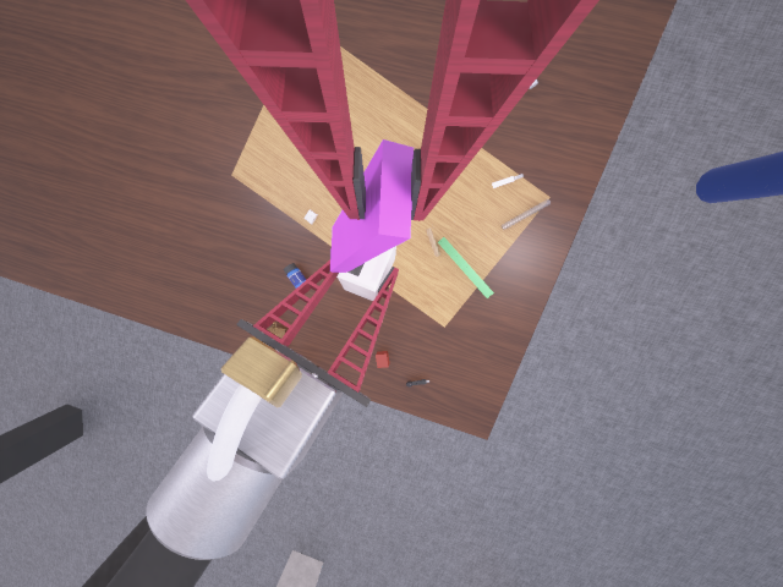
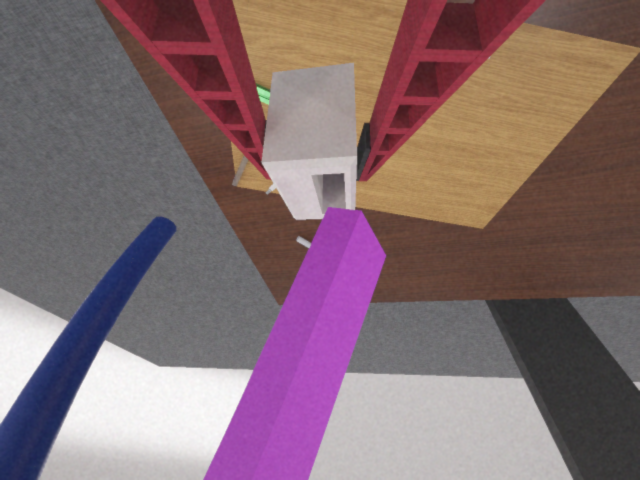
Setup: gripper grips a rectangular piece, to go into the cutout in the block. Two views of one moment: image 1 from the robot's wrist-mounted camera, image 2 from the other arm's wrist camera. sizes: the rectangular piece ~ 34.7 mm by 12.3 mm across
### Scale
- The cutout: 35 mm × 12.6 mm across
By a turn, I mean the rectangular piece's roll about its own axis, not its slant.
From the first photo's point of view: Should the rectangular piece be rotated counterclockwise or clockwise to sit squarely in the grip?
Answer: Counterclockwise
